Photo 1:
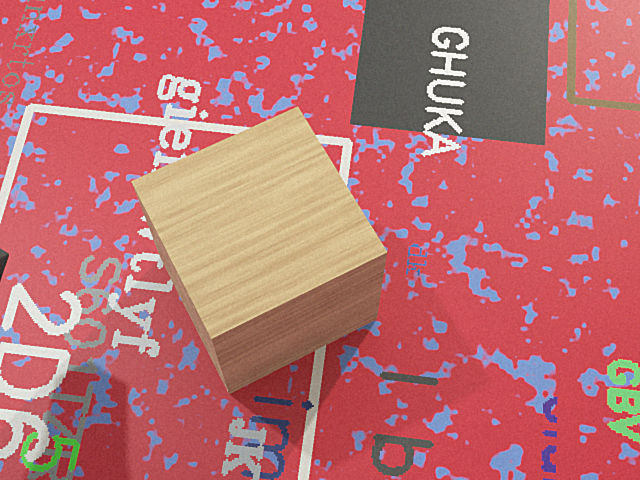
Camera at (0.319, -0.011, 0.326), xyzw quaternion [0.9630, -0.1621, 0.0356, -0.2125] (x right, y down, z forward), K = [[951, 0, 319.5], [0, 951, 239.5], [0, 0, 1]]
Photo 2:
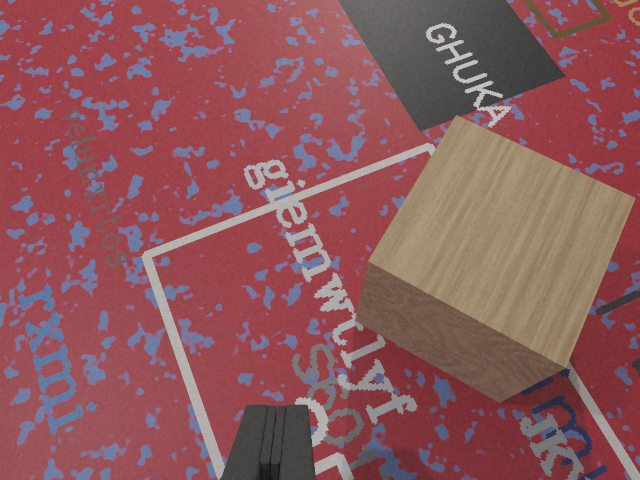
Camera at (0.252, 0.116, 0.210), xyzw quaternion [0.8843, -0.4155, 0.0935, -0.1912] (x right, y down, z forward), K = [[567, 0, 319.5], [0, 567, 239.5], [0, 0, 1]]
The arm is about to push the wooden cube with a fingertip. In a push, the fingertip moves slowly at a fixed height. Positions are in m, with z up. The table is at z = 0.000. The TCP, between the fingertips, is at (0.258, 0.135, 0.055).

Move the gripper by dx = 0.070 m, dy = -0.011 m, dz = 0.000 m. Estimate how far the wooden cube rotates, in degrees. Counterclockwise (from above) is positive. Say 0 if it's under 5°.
0

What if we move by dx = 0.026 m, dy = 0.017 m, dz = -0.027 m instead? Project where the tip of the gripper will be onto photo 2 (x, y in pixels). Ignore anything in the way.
(296, 339)

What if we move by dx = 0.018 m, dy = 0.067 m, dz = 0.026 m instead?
(122, 192)

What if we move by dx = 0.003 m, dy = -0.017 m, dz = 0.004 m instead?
(336, 467)

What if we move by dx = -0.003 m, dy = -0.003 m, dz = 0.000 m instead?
(278, 447)

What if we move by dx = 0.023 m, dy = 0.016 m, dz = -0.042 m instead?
(292, 359)

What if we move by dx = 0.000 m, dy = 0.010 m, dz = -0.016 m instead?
(253, 412)

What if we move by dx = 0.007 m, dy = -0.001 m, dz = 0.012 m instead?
(299, 404)
